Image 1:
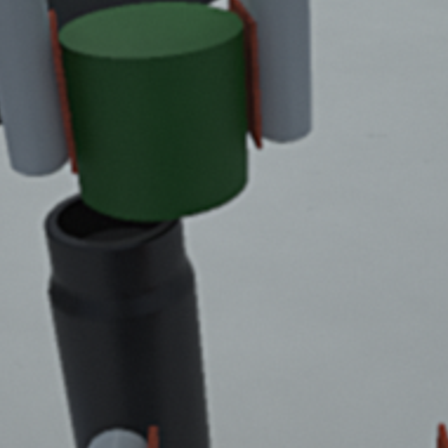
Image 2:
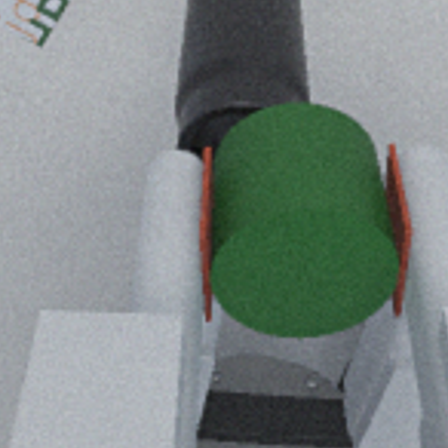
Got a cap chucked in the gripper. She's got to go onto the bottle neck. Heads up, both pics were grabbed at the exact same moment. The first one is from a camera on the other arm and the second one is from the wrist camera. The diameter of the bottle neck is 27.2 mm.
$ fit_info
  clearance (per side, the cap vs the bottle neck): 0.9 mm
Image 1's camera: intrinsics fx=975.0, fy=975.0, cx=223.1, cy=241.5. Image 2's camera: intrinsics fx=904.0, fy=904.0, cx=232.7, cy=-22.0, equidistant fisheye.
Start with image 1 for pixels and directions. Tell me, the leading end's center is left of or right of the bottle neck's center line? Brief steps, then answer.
Leading end at (164, 181), bottle neck at (112, 213)
Gap along the axis ≈ 5.0 mm
Pushed straight on, it lands at (166, 204)
Its miss has a component of 54.8 px right
Scale that way ≈ 5.11 px/mm
Offset = 54.8 / 5.11 = 10.7 mm
Answer: right
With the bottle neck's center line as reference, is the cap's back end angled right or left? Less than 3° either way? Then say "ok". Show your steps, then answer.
Leading end at (164, 181)
30 mm back along its center line: (151, 31)
If it were straight, that would be at (148, 31)
The difference has a component of 2.5 px right
At about 5.57 px/mm, that's 2.5 / 5.57 = 0.4 mm
Its back end leans asin(0.4 / 30) = 1° that way, so its leading end points left
Answer: ok
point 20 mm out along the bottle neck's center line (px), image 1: (99, 118)
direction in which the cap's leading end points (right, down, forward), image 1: [0.05, 0.87, 0.49]
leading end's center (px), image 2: (295, 168)
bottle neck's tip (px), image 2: (242, 156)
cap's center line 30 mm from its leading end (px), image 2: (305, 276)
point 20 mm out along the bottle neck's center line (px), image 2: (241, 222)
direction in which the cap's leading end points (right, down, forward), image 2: [0.00, -0.46, 0.89]
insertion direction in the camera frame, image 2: [0.02, -0.46, 0.89]
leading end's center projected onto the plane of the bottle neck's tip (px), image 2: (294, 153)
